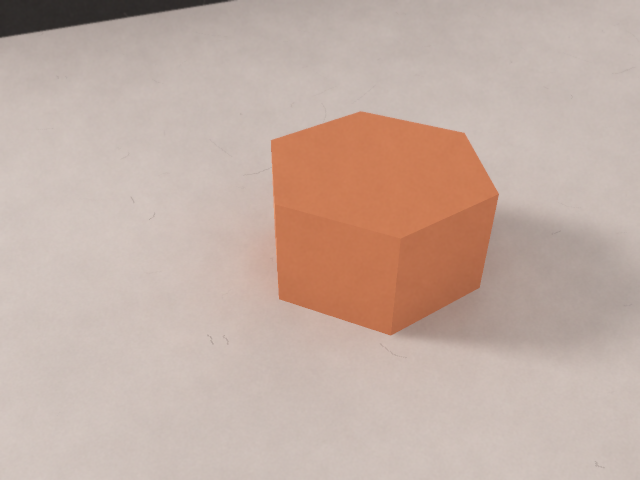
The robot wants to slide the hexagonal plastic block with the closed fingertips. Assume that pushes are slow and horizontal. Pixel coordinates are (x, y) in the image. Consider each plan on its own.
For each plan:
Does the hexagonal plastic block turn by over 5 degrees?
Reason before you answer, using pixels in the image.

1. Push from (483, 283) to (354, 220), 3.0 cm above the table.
Center of mass: (374, 213)
Looking along the push, its line passes 2.1 cm left of the center of mass.
Pushing on the left turns it clockwise.
Answer: Yes

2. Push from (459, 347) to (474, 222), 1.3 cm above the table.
Center of mass: (374, 213)
Looking along the push, its line passes 3.3 cm right of the center of mass.
Pushing on the right turns it counterclockwise.
Answer: Yes

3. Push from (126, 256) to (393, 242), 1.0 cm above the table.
Center of mass: (374, 213)
Looking along the push, its line passes 0.6 cm right of the center of mass.
Pushing on the right turns it counterclockwise.
Answer: Yes
